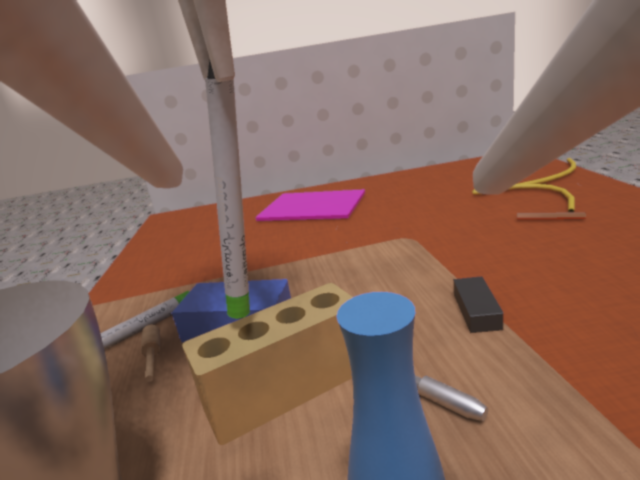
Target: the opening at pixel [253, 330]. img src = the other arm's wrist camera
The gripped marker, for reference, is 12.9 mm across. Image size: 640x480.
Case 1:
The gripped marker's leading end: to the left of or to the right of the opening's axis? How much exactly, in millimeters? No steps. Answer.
Left, 5.6 mm

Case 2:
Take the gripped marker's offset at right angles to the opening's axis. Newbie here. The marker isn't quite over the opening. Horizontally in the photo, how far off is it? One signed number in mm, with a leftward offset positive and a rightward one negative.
+5.6 mm

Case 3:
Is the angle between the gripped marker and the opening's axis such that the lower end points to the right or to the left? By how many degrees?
Left, 8°

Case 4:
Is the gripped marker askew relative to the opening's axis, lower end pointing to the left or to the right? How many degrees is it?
Left, 8°

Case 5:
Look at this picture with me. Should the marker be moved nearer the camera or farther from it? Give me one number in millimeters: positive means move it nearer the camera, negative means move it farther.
+8.5 mm

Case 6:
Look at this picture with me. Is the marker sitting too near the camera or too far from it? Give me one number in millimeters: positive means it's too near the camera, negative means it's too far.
-8.5 mm

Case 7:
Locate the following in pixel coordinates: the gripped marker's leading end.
(238, 313)

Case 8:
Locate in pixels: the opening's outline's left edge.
(238, 335)

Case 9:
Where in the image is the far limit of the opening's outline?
(251, 322)

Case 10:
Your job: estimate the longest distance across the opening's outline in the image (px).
32 px

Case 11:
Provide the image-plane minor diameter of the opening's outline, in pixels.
17 px

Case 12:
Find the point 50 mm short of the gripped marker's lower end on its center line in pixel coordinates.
(232, 231)

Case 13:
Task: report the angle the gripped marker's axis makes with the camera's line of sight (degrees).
58°

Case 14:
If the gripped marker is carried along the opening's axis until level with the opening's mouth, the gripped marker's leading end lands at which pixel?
(241, 325)

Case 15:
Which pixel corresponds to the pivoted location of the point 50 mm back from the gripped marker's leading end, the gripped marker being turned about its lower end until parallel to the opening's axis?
(217, 232)

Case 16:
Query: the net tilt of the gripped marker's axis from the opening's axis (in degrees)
9°
